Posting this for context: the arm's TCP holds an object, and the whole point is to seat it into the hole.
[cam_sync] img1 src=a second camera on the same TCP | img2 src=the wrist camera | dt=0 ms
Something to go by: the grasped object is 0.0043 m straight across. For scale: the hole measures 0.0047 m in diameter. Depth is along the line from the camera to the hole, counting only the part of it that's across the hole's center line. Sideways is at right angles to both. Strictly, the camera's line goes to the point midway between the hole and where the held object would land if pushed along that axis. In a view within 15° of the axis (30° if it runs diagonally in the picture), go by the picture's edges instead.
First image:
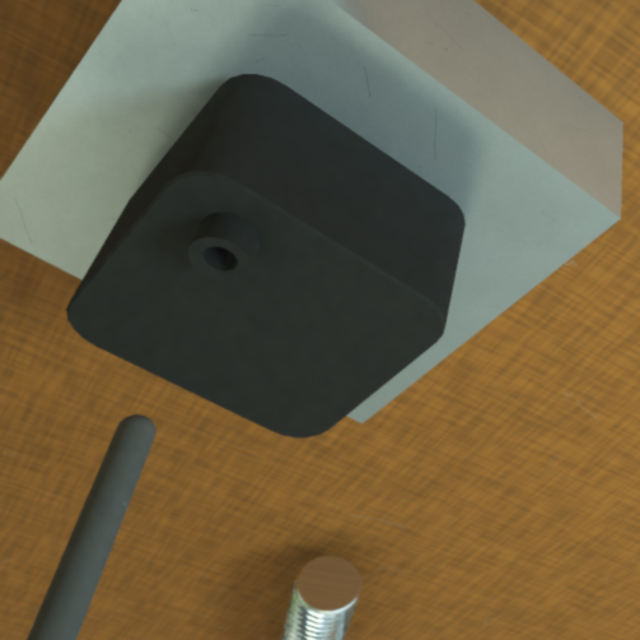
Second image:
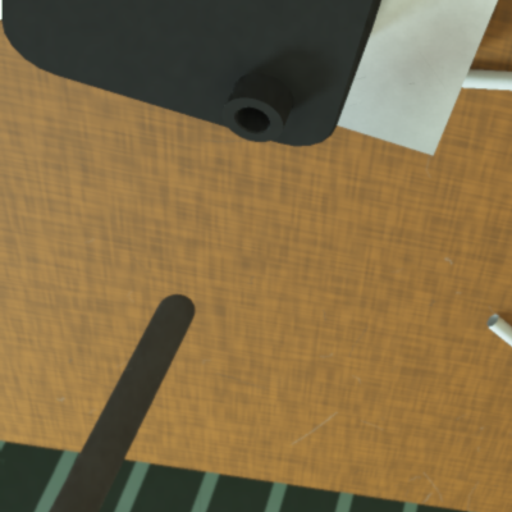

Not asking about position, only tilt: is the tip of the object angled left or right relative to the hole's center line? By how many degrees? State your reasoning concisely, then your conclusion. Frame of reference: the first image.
Tip at x=141, y=418
20 mm back along its center line: x=80, y=569
If it were straight, that would be at x=74, y=566
The difference has a component of 7.2 px right
At about 10.27 px/mm, that's 7.2 / 10.27 = 0.7 mm
Its rear end leans asin(0.7 / 20) = 2° that way, so its tip points left
Answer: left, 2 deg
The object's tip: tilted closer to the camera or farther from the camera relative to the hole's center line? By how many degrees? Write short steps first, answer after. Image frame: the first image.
Tip at x=141, y=418
20 mm back along its center line: x=80, y=569
If it were straight, that would be at x=74, y=566
The difference has a component of 1.8 px farther from the camera
At about 4.55 px/mm, that's 1.8 / 4.55 = 0.4 mm
Its rear end leans asin(0.4 / 20) = 1° that way, so its tip points closer to the camera
Answer: closer, 1 deg
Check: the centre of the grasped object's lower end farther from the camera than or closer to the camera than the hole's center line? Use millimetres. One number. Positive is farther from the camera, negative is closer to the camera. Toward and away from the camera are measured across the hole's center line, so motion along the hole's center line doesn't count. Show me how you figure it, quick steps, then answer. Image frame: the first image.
The first image: tip at x=141, y=418, hole at x=219, y=259
The second image: tip at x=182, y=298, hole at x=252, y=120
Let g be the gap along the axis, d the offset away from the first image's camera, and s the offset to the right in the first image
s ≈ -0.6 mm
In the first image it looks 21.1 mm out along the axis: 0.73 g + 0.68 d = 21.1
In the second image it looks 23.5 mm out along the axis: 0.72 g - 0.65 d + 0.23 s = 23.5
Solving: g = 30.9 mm, d = -2.1 mm
Answer: -2.1
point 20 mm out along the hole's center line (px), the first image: x=172, y=363
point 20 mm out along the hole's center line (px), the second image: x=205, y=222
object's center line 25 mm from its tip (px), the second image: x=88, y=482
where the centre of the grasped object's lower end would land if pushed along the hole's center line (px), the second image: x=257, y=131
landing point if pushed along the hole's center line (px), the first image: x=219, y=248
